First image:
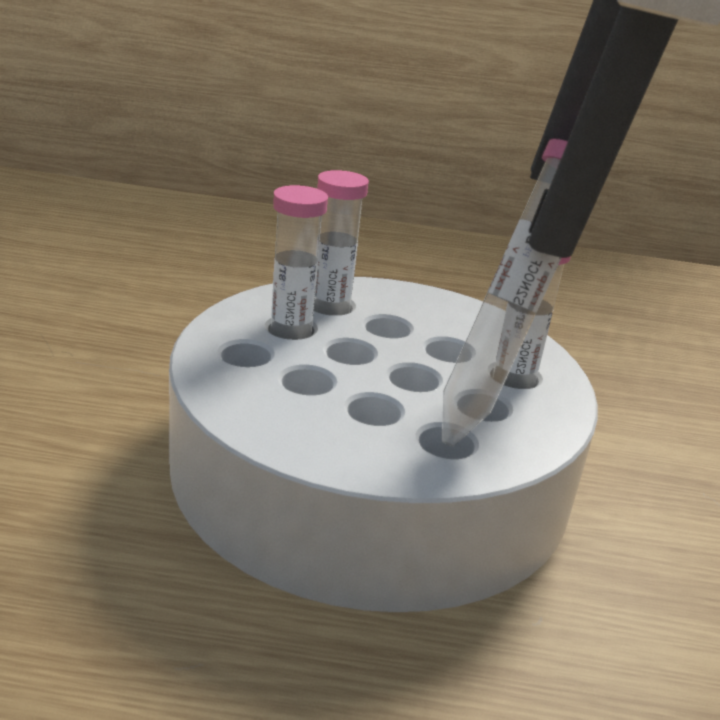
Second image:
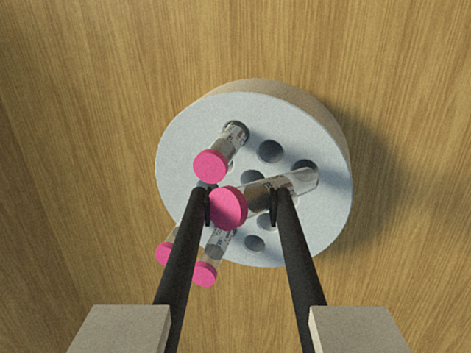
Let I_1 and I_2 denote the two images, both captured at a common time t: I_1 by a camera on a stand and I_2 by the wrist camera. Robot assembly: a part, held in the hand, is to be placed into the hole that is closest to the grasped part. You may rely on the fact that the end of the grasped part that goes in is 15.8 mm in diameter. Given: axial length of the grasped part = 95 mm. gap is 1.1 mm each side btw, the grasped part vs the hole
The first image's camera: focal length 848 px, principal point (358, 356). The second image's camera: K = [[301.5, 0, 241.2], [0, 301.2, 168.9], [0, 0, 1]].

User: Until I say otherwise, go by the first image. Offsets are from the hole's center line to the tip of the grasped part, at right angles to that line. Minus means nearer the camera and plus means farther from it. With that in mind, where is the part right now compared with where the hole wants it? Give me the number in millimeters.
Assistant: -8 mm
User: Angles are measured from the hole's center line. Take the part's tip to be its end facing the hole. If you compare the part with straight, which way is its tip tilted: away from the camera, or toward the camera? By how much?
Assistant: Toward the camera, 25 degrees
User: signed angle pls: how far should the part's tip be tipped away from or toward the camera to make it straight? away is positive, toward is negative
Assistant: +25°
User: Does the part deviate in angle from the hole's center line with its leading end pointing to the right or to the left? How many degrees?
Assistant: 13° left
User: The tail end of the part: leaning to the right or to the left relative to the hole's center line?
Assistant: Right
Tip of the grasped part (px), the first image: (447, 443)
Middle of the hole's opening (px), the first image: (447, 440)
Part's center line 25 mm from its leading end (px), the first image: (481, 369)
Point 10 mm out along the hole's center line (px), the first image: (452, 413)
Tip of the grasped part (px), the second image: (316, 176)
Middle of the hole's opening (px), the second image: (305, 171)
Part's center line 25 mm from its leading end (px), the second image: (299, 182)
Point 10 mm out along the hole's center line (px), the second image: (303, 178)
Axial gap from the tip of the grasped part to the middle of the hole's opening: 4 mm
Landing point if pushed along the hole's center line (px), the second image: (316, 173)
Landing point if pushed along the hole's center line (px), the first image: (445, 454)
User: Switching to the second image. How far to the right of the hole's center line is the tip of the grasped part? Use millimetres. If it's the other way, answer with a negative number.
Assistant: 8
